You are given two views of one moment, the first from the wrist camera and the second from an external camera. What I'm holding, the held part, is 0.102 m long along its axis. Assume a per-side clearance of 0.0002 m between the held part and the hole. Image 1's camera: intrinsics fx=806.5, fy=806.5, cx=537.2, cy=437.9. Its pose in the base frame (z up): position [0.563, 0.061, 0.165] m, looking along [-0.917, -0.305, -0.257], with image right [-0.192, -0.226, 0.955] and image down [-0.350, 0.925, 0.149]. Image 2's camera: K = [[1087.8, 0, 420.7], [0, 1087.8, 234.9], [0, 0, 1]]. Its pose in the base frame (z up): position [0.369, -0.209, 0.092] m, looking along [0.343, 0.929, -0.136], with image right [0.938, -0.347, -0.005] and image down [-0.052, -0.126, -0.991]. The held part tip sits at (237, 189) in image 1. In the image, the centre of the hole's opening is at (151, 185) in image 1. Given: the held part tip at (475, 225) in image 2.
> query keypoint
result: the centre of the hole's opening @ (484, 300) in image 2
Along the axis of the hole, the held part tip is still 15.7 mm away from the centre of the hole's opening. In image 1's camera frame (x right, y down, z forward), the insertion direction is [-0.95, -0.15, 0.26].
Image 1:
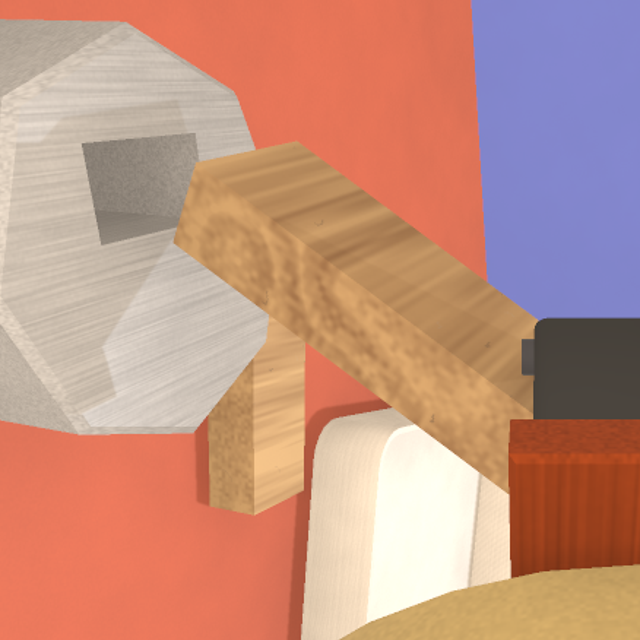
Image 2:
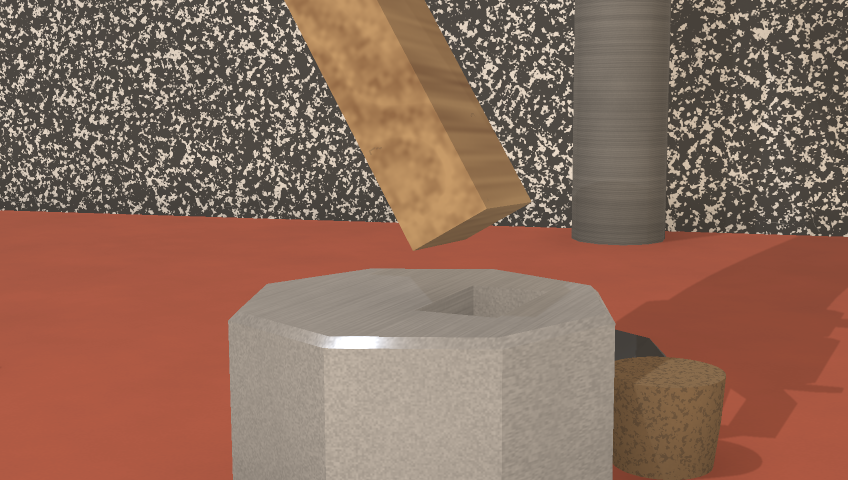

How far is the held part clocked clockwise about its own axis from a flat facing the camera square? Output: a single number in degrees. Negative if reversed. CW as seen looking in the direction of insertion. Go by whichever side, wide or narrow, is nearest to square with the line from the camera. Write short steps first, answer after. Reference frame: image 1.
Across its leading end, its midline runs from (225, 225) to (250, 150)
Square to the camera, that would run from (211, 225) to (263, 153)
So it's rolled about 32° counterclockwise
Answer: -32

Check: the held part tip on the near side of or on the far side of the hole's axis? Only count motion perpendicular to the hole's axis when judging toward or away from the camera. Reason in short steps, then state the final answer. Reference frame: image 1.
Image 1: leading end at (237, 189), hole at (151, 185)
Image 2: leading end at (475, 225), hole at (484, 300)
Let g be the gap along the axis, d the offset away from image 1's camera, and s the offset downward in image 1
s ≈ -0.6 mm
In image 1 it looks 14.7 mm out along the axis: 0.75 g + 0.66 d = 14.7
In image 2 it looks 14.6 mm out along the axis: 0.98 g - 0.17 d + 0.1 s = 14.6
Solving: g = 15.7 mm, d = 4.4 mm
Answer: Far side

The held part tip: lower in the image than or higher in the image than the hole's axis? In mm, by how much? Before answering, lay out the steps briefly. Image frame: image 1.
Leading end at (237, 189), hole at (151, 185)
Gap along the axis ≈ 15.7 mm
Pushed straight in, it lands at (167, 183)
Its miss has a component of 3.3 px toward the top of the picture
Scale that way ≈ 5.5 px/mm
Offset = 3.3 / 5.5 = 0.6 mm
Answer: Higher, 0.6 mm

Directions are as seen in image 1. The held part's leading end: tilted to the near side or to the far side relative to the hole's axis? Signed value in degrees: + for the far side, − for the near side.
-4

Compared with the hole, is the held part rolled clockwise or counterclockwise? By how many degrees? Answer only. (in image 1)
Counterclockwise, 4°
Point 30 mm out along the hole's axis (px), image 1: (291, 197)
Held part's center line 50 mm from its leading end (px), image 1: (450, 348)
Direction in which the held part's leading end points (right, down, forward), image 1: [-0.80, -0.60, 0.03]
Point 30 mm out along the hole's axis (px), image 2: (484, 150)
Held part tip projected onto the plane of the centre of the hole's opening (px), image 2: (475, 304)
